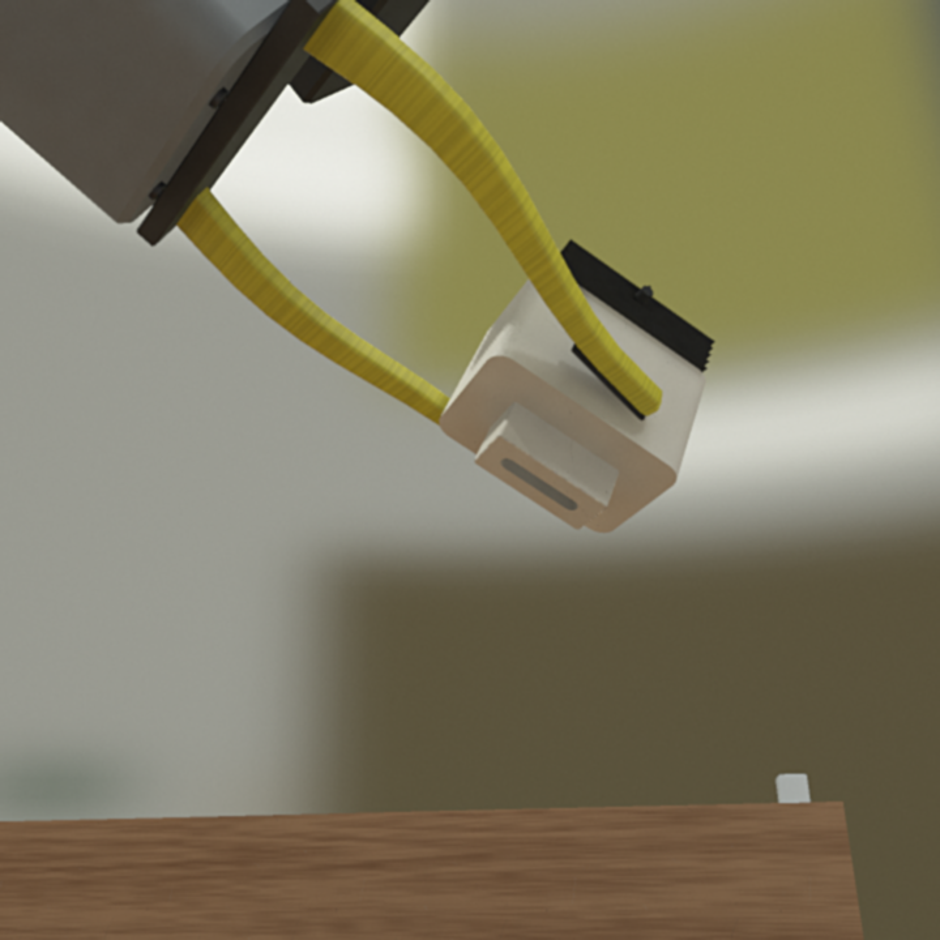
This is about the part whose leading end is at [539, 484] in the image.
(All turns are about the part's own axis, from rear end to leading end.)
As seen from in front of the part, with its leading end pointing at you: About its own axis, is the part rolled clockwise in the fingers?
no
